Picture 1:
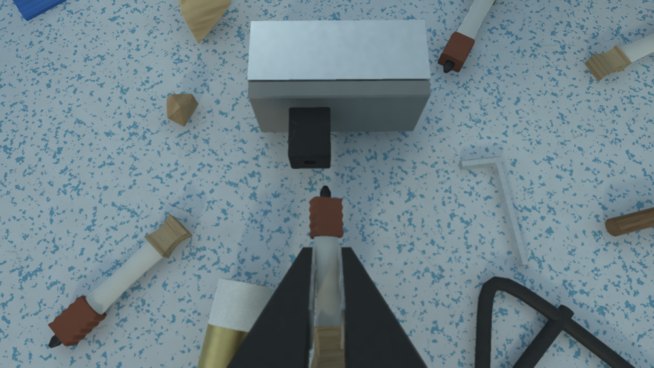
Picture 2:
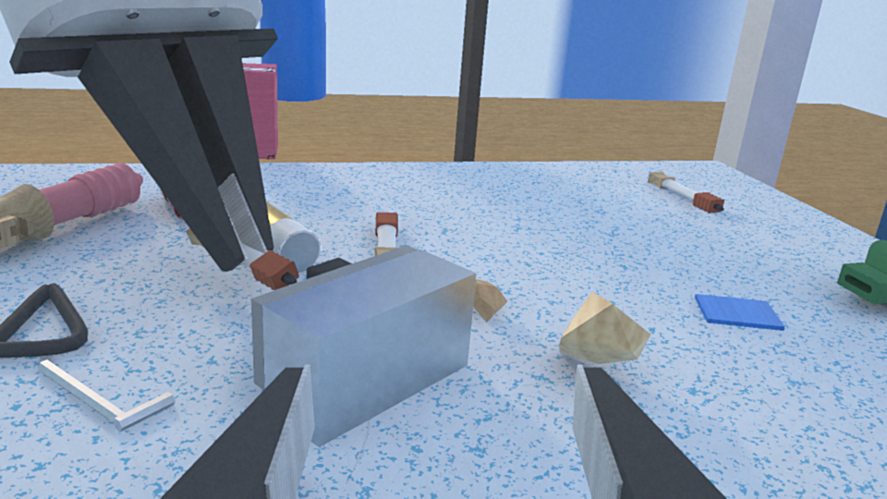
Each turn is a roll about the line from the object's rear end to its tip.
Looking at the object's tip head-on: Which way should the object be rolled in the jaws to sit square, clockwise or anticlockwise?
Clockwise
